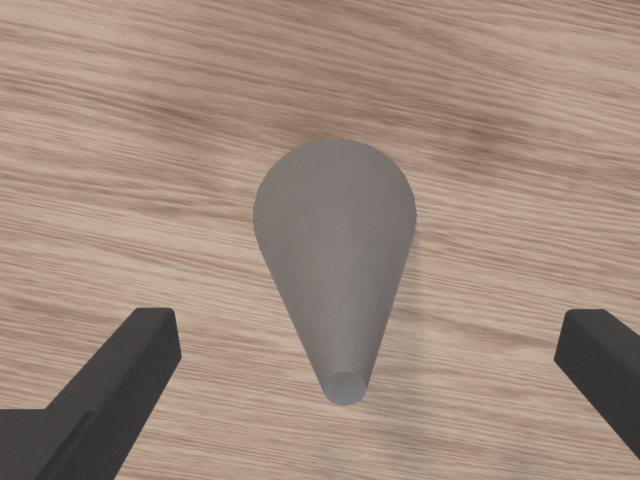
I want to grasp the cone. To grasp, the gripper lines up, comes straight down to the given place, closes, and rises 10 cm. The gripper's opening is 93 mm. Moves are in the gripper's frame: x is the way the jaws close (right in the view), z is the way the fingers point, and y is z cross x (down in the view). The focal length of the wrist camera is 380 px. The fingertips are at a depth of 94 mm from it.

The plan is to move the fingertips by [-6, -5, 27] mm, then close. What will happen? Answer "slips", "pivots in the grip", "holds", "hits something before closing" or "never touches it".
holds

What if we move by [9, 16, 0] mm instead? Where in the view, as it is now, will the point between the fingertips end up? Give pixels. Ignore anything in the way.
[398, 387]

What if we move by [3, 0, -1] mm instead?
[381, 336]

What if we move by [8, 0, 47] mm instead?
[376, 258]
